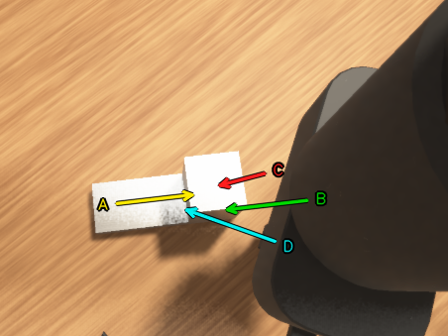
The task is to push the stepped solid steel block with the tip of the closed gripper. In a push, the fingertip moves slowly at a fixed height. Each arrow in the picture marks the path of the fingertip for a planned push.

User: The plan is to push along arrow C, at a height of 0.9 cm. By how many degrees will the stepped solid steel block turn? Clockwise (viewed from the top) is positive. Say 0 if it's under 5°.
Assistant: 0
